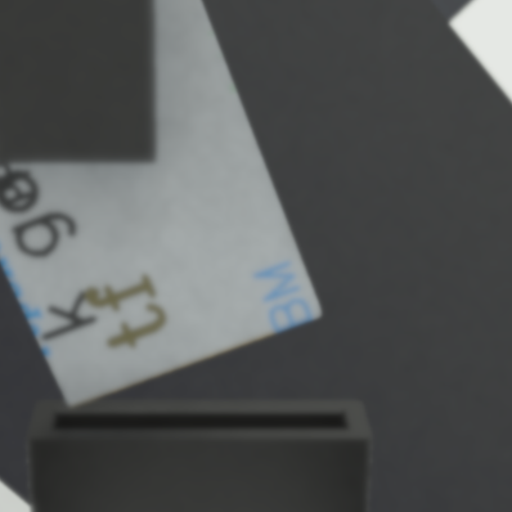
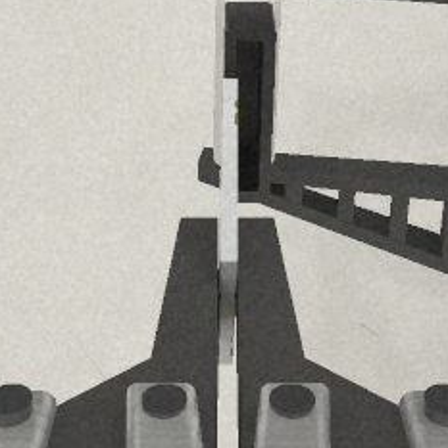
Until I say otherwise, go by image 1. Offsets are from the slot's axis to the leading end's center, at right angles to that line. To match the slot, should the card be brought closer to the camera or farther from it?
Closer
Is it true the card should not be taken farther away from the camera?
Yes
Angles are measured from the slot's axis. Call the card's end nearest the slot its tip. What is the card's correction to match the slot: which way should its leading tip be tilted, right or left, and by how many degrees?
Left, 22 degrees
